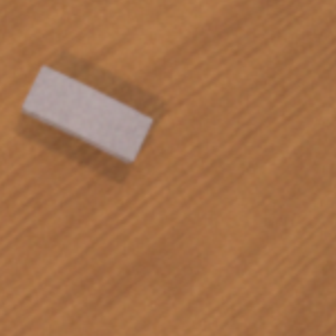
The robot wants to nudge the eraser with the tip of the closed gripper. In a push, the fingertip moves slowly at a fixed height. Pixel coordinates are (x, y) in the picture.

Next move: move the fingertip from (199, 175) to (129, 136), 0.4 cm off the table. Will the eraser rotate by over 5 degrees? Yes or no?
No
